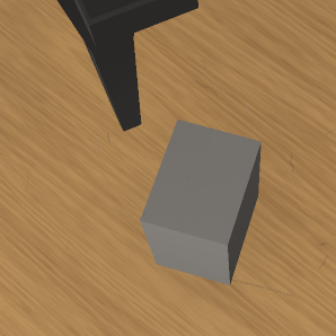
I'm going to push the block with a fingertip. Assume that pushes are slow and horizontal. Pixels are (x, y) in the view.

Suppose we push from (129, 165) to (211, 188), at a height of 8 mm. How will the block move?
It slides, and turns clockwise by about 40° (seen from above).
